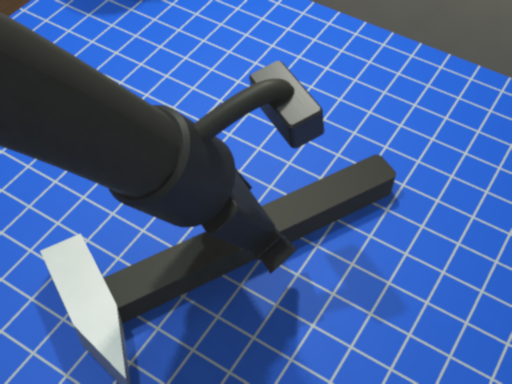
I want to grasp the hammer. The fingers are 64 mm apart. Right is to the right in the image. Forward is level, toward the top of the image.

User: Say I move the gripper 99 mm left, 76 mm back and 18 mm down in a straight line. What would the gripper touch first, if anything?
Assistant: The hammer
